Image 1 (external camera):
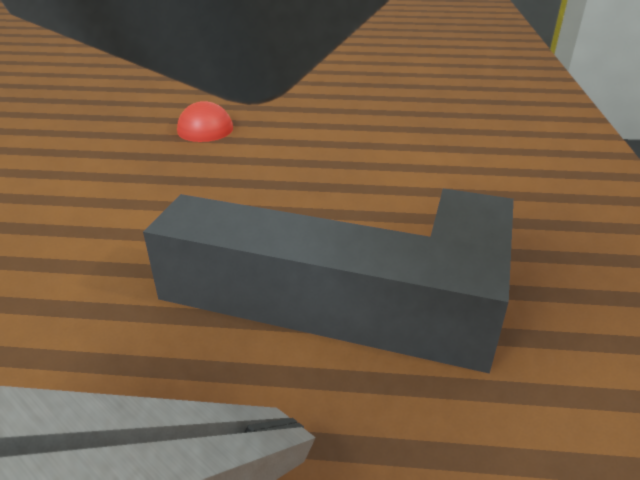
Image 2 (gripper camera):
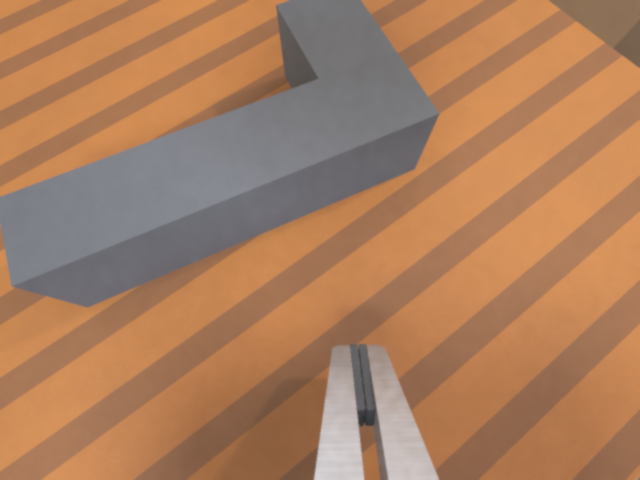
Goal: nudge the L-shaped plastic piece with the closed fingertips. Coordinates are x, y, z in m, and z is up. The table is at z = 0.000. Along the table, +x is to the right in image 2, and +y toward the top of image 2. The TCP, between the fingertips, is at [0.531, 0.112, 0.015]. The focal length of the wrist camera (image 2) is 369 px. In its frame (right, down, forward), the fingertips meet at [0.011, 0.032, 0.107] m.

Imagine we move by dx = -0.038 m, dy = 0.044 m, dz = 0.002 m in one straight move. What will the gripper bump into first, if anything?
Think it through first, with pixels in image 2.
Path of the gripper's tip: [357, 352] to [237, 212]
Height above the table: 0.015 m to 0.016 m
After 0.050 m, a finger hits the L-shaped plastic piece at [232, 221].
Answer: The L-shaped plastic piece

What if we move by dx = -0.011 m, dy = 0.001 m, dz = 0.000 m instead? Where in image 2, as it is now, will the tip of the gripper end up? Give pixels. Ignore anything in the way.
[319, 349]

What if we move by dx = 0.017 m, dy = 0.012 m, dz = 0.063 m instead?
[517, 236]
